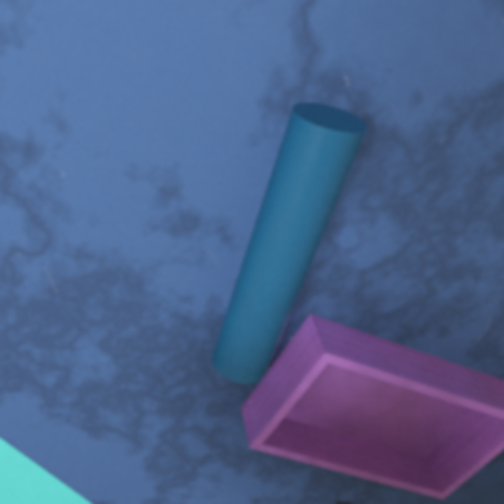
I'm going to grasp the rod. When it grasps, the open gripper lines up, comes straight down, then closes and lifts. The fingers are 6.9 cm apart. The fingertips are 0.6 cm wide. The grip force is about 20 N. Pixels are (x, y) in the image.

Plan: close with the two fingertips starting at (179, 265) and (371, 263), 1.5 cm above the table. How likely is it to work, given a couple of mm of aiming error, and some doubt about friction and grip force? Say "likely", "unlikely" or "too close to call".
too close to call
